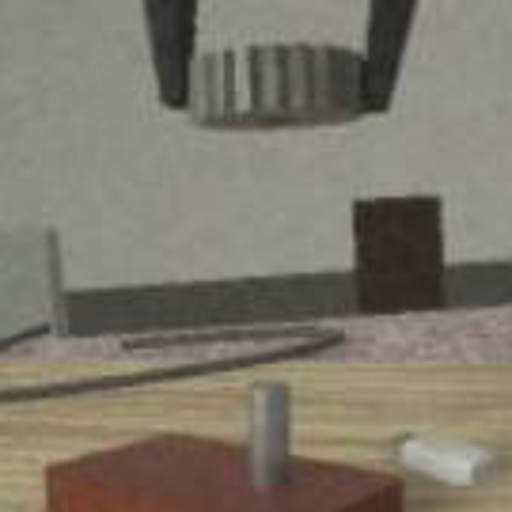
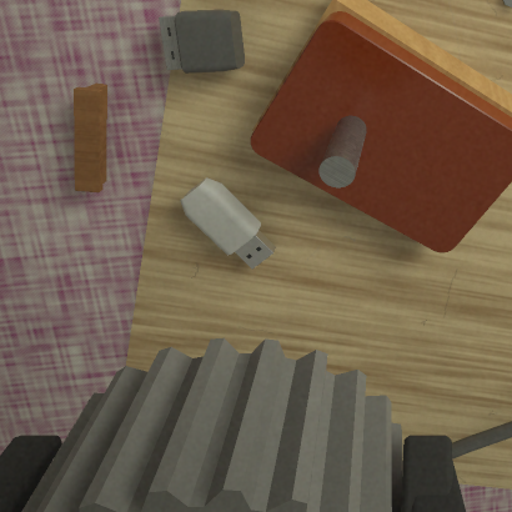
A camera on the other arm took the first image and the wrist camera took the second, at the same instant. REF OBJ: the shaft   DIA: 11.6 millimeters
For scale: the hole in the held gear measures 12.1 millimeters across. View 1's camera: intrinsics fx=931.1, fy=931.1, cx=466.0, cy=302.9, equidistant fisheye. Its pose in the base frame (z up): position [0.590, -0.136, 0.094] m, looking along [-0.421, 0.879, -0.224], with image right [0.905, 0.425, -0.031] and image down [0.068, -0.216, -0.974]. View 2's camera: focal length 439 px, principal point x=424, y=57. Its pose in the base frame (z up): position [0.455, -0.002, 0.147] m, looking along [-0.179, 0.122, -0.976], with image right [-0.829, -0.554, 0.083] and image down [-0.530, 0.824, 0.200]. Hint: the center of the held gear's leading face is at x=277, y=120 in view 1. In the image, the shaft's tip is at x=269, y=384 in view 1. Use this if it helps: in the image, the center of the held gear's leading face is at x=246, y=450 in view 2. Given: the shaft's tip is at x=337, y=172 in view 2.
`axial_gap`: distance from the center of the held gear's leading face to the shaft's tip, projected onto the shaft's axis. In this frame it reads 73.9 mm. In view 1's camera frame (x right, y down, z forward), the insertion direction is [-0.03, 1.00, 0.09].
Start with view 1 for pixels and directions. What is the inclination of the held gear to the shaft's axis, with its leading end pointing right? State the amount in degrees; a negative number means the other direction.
4.2
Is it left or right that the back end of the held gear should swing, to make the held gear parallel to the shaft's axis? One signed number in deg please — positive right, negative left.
4.2
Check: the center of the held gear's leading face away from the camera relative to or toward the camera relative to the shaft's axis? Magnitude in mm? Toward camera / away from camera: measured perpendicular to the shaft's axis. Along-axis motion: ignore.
Away, 3.0 mm
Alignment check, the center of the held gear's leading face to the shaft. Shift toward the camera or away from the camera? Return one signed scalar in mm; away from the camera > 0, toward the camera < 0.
-3.0
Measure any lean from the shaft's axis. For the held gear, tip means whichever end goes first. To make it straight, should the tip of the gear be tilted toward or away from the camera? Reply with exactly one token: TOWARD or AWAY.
AWAY
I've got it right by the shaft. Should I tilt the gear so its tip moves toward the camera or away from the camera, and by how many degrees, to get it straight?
Tip away from the camera, 1.6°
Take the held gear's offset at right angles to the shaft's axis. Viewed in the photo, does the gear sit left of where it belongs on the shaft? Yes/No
No
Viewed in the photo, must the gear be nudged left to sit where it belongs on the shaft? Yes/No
Yes
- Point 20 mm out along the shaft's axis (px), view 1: x=269, y=313
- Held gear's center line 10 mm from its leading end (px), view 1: x=276, y=85
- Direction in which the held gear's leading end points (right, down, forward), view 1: [0.04, 1.00, 0.08]
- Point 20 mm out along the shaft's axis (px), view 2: x=323, y=213
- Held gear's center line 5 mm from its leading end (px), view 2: x=235, y=490
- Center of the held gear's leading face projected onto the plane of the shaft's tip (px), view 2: x=335, y=180
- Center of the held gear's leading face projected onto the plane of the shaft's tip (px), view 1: x=272, y=382
